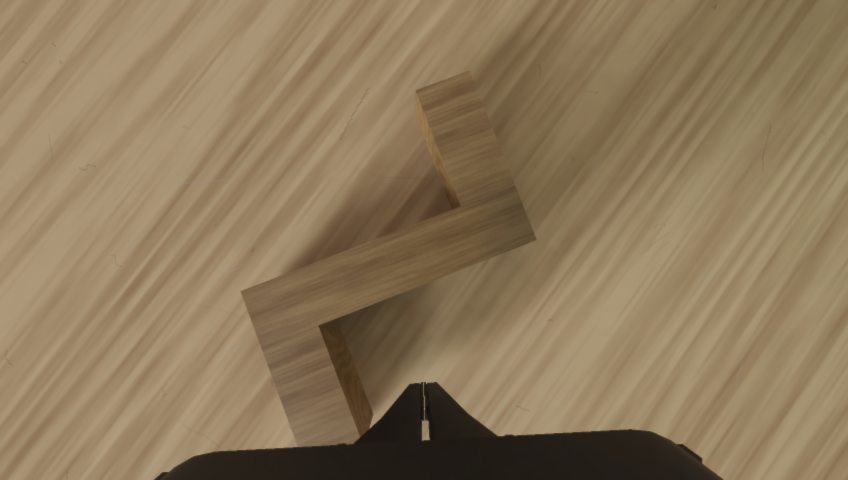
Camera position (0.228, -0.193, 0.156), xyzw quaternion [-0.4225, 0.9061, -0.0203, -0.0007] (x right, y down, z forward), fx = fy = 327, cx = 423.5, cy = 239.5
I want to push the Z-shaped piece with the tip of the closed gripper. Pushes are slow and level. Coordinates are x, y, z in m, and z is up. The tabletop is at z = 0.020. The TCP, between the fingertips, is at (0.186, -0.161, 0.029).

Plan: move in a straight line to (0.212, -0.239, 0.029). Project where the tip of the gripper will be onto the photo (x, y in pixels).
(534, 206)

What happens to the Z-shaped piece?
It slides, and turns counterclockwise by about 10° (seen from above).
